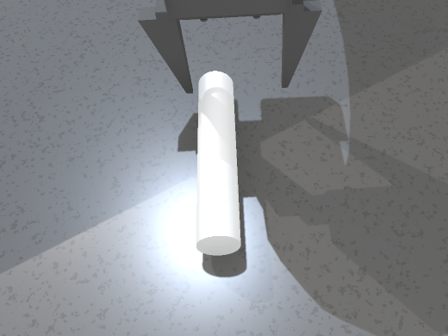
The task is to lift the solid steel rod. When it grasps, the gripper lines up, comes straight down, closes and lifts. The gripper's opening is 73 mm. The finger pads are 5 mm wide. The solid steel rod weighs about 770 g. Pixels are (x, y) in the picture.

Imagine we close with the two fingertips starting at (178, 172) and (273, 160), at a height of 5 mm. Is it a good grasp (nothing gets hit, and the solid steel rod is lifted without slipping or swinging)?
Yes
